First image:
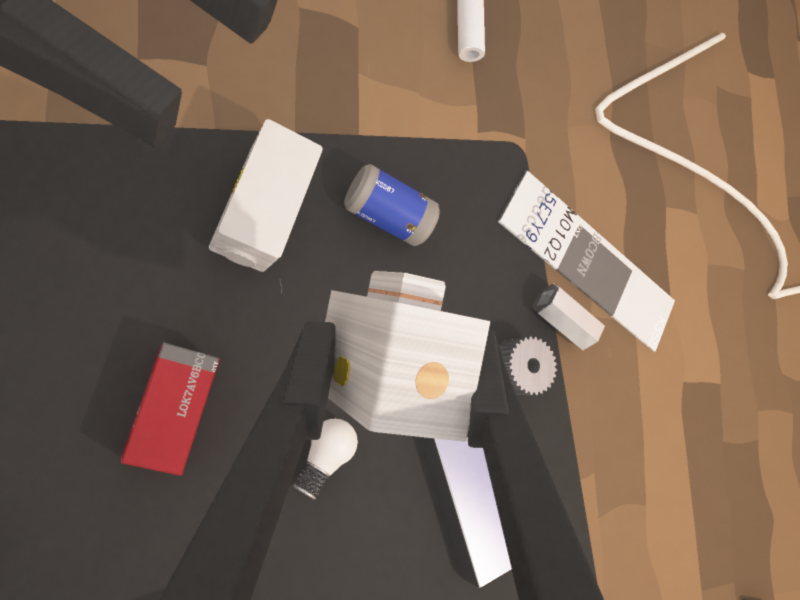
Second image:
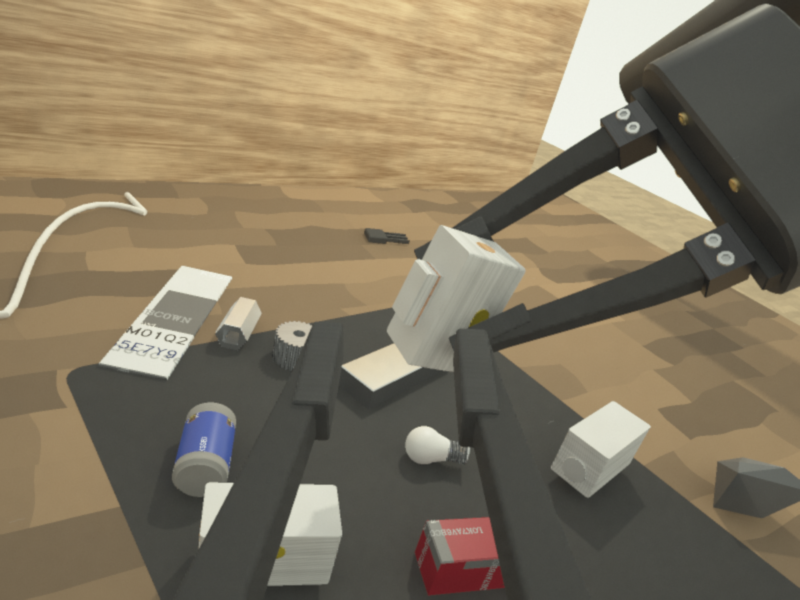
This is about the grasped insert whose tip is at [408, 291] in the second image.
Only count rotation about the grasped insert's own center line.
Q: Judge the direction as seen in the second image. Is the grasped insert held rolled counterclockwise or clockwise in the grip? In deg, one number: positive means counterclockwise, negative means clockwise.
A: +23
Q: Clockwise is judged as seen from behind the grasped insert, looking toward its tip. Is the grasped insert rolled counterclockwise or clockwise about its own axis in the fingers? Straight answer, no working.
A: Clockwise
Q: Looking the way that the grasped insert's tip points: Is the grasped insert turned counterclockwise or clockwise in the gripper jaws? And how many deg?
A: 23° clockwise
